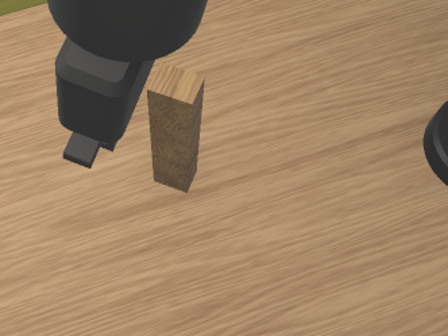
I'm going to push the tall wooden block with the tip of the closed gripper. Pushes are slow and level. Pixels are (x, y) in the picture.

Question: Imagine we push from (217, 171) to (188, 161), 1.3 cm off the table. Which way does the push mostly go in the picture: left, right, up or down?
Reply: left

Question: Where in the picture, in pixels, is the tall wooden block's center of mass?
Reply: (175, 136)

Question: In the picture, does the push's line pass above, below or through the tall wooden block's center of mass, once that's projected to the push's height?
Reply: Above it

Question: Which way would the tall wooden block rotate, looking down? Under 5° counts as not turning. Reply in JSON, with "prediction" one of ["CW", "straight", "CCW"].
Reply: {"prediction": "CCW"}
